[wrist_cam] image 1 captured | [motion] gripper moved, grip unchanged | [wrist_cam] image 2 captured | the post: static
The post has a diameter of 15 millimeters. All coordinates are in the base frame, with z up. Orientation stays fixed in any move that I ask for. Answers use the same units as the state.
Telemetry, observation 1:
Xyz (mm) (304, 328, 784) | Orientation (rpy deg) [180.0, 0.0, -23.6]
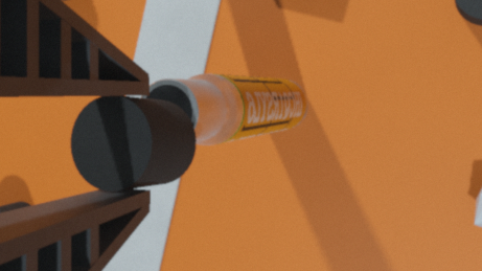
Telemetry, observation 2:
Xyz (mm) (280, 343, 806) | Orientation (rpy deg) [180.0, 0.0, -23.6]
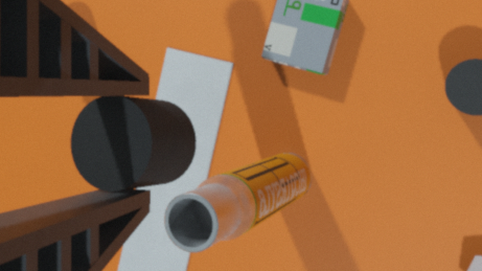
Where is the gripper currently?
(280, 343, 806)
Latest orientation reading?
[180.0, 0.0, -23.6]
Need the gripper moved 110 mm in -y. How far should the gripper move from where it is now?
(0, -110, 0)
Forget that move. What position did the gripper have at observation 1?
(304, 328, 784)
